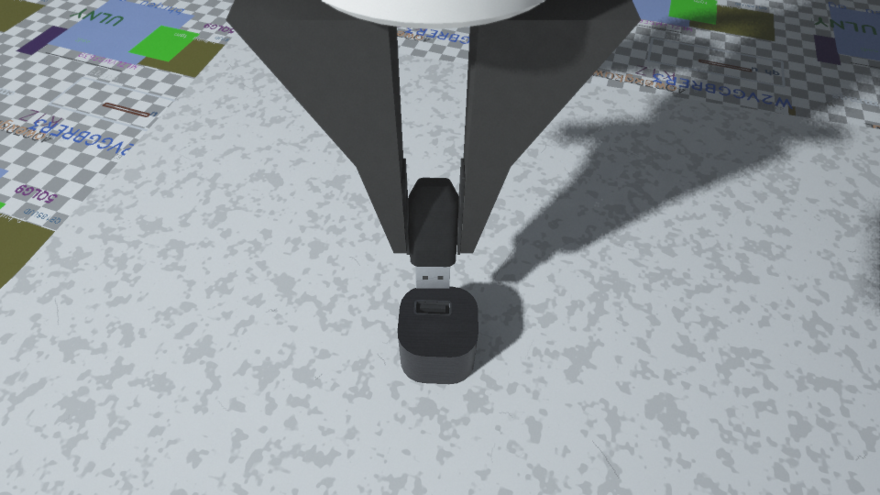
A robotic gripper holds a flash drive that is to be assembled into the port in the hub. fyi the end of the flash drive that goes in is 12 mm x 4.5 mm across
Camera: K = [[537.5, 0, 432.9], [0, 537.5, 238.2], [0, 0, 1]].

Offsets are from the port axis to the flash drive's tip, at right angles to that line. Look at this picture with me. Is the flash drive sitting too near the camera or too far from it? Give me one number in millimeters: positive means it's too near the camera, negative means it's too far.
-3.1 mm
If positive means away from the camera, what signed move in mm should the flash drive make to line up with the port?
-3.1 mm
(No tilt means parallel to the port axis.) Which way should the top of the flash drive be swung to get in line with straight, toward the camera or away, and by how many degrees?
Toward the camera, 10.5°
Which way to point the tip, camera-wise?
Away from the camera.
